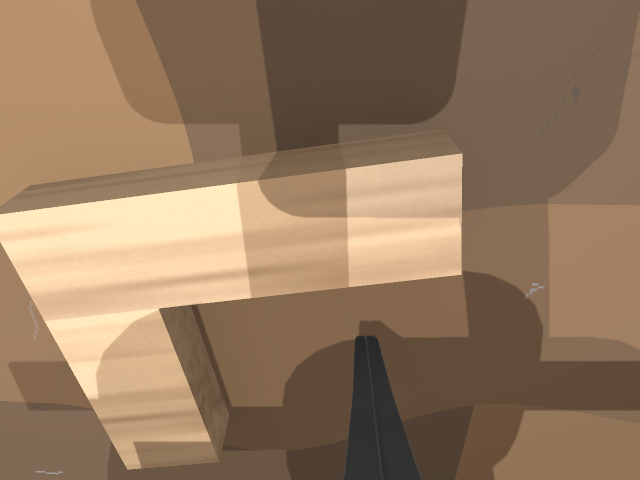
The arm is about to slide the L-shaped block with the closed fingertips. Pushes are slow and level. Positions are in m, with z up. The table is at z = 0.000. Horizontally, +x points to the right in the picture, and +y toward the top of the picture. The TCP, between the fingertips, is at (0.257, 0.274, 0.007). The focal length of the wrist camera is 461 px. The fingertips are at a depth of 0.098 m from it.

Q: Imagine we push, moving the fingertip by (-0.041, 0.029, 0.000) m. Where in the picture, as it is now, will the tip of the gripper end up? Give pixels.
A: (146, 223)

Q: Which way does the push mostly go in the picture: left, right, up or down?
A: left

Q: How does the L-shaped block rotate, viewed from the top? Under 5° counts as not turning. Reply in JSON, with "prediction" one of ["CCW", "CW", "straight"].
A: {"prediction": "CCW"}
